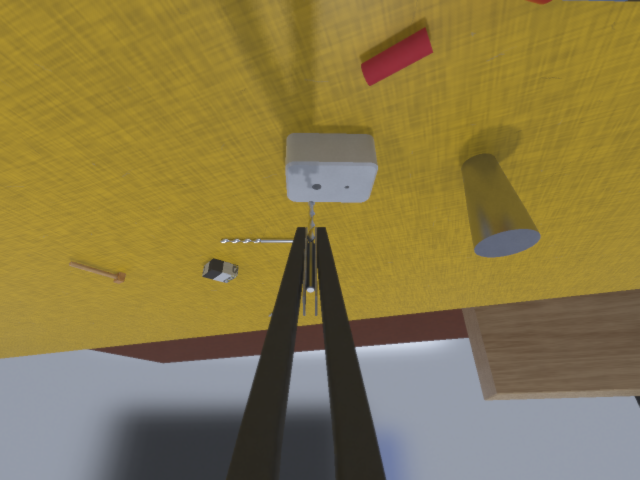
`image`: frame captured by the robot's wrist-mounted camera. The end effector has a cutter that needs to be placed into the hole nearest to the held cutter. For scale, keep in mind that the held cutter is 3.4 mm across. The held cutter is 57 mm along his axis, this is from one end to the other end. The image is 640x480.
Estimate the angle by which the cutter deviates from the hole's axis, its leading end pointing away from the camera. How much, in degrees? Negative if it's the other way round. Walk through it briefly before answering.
If it were straight, the cutter would be seen about 54° from end-on
It's seen about 36° from end-on
Its rear end leans 54 - 36 = 18° towards the camera, so its leading end points away from the camera
=> 18
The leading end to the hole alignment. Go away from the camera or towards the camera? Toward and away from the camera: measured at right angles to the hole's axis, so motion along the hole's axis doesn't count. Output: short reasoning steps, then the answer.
Leading end at (311, 202), hole at (316, 186)
Gap along the axis ≈ 8.0 mm
Pushed straight in, it lands at (311, 190)
Its miss has a component of 3.1 px away from the camera
Scale that way ≈ 1.2 px/mm
Offset = 3.1 / 1.2 = 2.6 mm
=> towards
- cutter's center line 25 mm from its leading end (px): (311, 234)
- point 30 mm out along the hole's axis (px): (317, 236)
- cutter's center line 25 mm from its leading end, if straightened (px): (312, 245)
